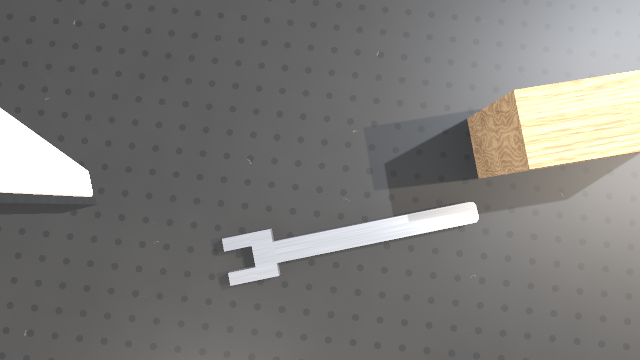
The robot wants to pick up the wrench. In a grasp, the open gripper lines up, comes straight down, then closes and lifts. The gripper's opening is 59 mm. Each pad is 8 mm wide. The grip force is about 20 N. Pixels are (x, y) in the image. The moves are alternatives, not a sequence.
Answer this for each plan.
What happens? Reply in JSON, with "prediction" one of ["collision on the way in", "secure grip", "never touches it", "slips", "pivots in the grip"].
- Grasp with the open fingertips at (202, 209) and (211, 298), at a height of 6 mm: {"prediction": "never touches it"}
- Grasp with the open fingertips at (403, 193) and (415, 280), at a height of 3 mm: {"prediction": "secure grip"}
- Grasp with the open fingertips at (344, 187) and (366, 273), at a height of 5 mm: {"prediction": "secure grip"}
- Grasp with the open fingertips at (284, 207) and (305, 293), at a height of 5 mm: {"prediction": "secure grip"}
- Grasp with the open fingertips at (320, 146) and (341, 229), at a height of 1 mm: {"prediction": "collision on the way in"}
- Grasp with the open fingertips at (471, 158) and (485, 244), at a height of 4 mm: {"prediction": "collision on the way in"}
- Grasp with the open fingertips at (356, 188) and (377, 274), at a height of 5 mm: {"prediction": "secure grip"}
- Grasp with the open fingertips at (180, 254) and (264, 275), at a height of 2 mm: {"prediction": "collision on the way in"}
